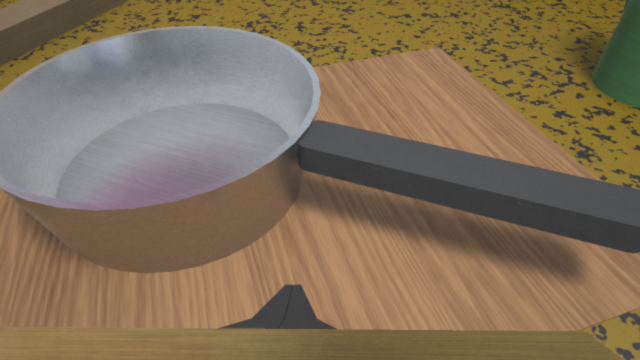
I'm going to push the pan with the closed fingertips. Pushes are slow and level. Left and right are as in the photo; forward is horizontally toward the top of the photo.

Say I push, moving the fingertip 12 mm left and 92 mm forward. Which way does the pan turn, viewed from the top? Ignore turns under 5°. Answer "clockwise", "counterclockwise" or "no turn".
counterclockwise

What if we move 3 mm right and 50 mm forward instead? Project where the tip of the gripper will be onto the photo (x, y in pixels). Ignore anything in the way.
(304, 197)

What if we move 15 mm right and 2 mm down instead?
(334, 299)
